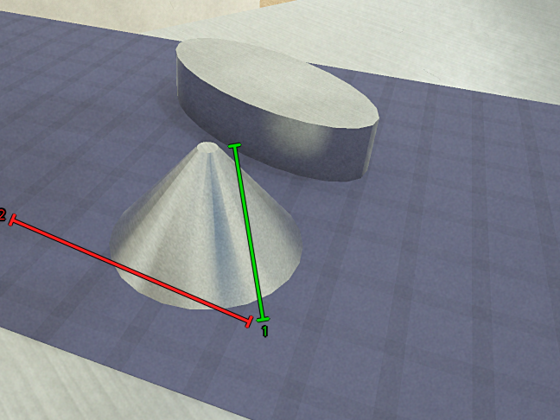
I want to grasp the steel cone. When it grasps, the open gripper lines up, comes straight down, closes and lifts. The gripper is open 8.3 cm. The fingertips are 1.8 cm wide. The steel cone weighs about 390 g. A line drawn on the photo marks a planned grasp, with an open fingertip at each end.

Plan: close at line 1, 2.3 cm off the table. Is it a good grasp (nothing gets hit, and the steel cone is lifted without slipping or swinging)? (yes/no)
no
